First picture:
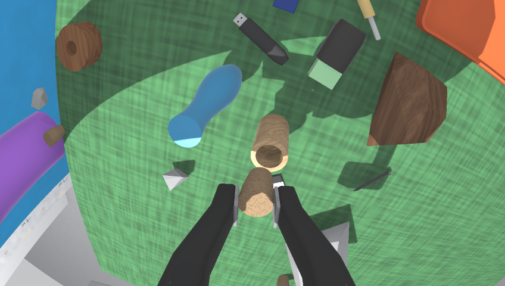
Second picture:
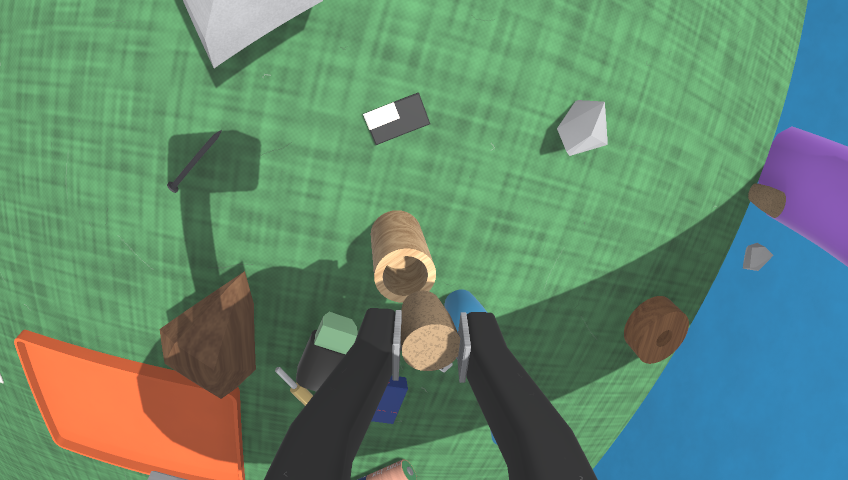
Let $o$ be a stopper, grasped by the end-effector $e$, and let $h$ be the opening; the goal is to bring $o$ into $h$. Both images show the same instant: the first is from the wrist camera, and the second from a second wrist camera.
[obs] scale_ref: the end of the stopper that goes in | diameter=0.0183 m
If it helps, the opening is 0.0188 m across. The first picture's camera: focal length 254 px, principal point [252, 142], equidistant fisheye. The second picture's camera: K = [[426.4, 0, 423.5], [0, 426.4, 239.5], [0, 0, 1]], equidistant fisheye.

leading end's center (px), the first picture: [260, 176]
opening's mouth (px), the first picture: [269, 156]
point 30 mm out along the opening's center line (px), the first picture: [264, 184]
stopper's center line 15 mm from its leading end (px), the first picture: [257, 192]
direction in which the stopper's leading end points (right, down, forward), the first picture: [0.14, -0.50, 0.85]
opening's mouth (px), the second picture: [405, 276]
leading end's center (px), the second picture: [421, 307]
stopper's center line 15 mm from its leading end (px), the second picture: [427, 331]
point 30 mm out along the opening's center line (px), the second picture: [414, 318]
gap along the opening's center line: 23.0 mm
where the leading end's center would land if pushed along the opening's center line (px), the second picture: [413, 276]
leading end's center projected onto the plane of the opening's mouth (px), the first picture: [264, 156]
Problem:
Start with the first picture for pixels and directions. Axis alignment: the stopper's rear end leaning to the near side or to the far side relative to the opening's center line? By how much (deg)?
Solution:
0°
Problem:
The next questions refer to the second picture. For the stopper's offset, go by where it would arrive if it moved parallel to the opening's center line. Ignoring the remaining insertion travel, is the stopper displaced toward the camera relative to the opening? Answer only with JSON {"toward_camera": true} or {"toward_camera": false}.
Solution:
{"toward_camera": false}
